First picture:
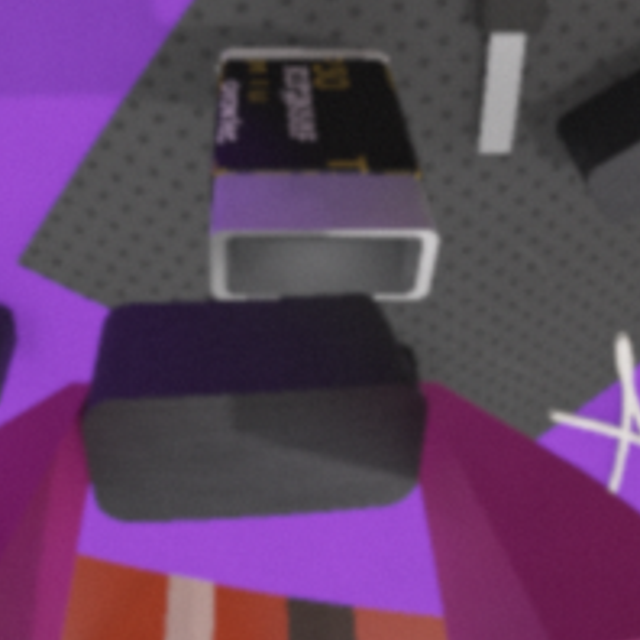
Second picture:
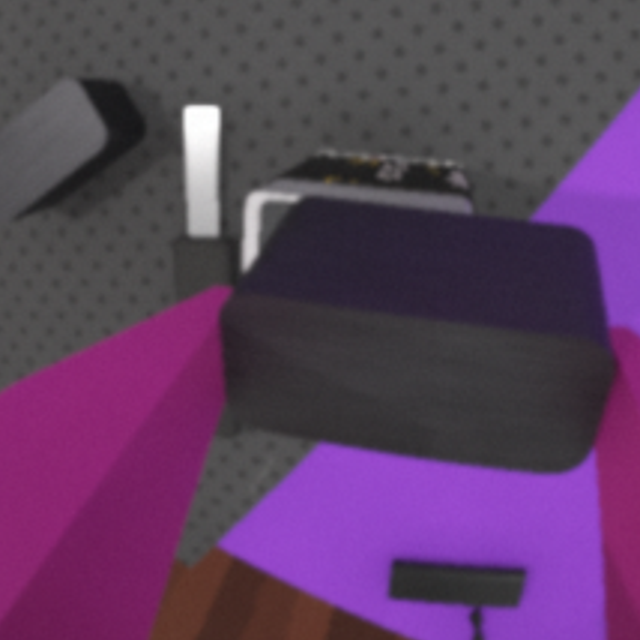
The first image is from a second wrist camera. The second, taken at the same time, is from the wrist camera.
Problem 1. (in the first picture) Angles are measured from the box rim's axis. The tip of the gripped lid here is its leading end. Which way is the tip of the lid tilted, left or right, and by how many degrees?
Left, 5 degrees
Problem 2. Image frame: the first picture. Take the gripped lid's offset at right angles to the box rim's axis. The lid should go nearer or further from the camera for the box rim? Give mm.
Nearer, 1 mm.
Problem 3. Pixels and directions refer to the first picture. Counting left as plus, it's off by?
18 mm
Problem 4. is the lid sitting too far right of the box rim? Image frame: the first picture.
no
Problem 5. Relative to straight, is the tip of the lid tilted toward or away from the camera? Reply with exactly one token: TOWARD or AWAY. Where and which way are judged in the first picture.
AWAY
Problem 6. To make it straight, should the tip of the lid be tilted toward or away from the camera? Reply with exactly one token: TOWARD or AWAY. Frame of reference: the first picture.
TOWARD
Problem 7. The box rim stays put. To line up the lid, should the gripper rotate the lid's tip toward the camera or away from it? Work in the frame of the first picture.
Rotate the tip 16° toward the camera.
